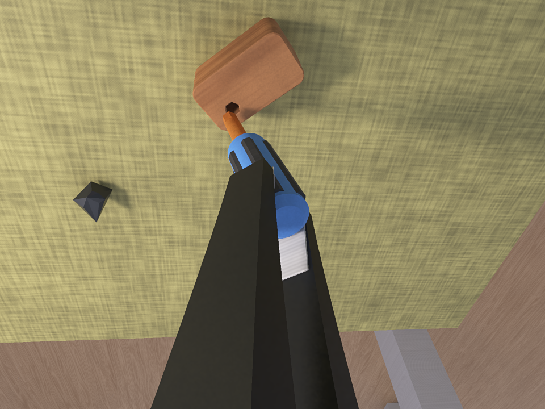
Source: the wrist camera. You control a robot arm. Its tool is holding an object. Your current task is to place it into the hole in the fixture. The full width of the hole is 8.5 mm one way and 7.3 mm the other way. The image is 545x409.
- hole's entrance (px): (232, 109)
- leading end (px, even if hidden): (229, 117)
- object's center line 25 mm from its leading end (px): (238, 135)
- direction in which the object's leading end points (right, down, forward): [-0.28, -0.52, 0.80]
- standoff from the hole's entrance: 7.1 mm
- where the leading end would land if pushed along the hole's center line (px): (228, 111)
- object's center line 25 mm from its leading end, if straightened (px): (230, 140)
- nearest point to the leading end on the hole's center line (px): (233, 115)
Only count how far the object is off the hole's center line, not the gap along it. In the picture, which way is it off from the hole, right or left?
left
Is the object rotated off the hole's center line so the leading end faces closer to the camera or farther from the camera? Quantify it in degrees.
7° farther
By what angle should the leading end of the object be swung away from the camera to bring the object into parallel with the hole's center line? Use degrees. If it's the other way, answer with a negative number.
-7
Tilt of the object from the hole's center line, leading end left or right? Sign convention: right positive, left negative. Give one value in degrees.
-10
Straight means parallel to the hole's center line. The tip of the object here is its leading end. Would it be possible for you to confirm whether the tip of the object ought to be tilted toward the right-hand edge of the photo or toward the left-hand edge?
It ought to be tilted toward the right-hand edge.
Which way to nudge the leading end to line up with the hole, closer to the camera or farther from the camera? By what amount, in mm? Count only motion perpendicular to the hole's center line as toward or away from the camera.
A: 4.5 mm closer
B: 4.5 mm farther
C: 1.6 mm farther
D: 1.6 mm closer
D
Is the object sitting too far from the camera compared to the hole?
Yes
